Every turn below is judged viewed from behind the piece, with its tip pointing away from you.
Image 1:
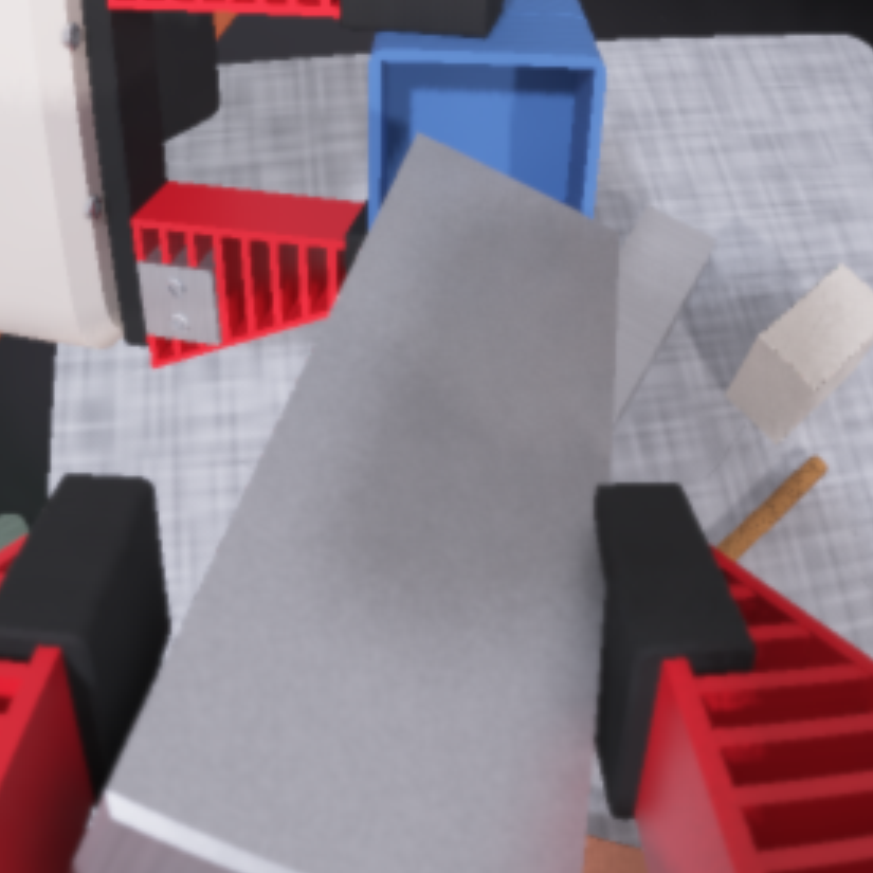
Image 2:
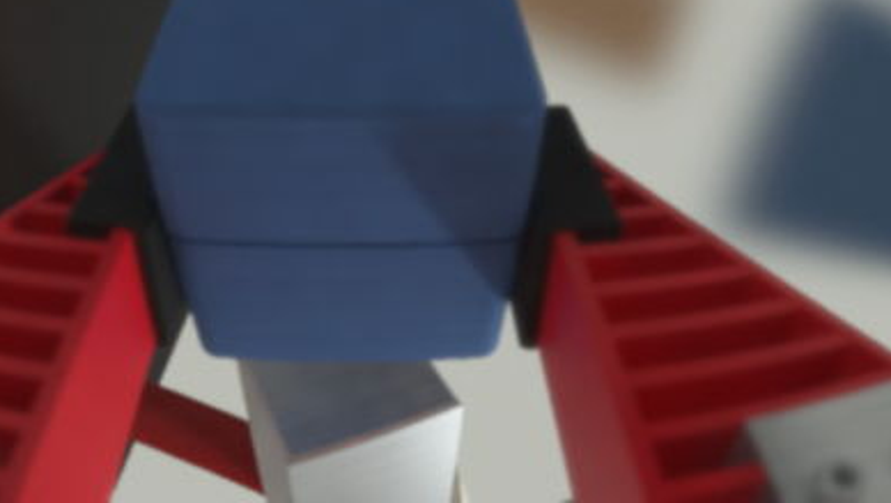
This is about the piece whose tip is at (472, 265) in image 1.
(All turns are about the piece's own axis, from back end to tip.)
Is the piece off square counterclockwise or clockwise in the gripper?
clockwise
